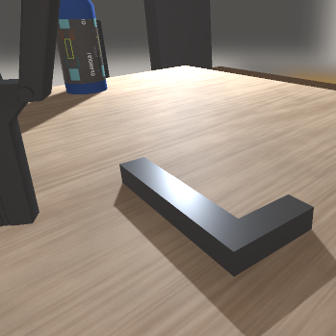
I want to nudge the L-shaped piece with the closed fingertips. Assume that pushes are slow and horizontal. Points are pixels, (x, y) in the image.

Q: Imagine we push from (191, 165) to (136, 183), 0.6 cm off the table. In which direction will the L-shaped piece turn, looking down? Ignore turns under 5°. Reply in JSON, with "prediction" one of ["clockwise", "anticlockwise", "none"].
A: {"prediction": "anticlockwise"}
